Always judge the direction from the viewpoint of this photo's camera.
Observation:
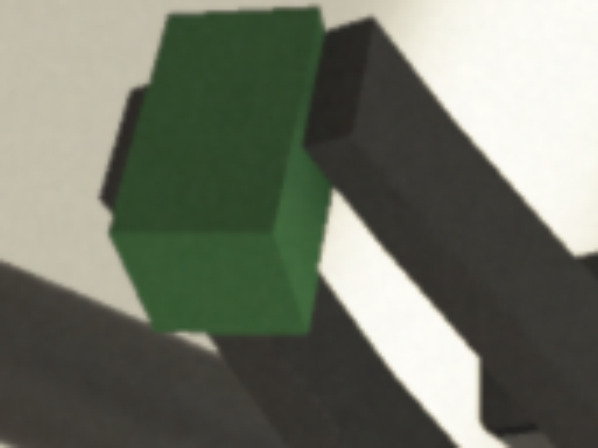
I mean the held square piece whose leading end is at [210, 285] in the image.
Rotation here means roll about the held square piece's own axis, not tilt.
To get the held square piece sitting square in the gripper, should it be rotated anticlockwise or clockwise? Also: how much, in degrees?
anticlockwise, 18°

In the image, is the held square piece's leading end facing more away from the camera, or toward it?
toward
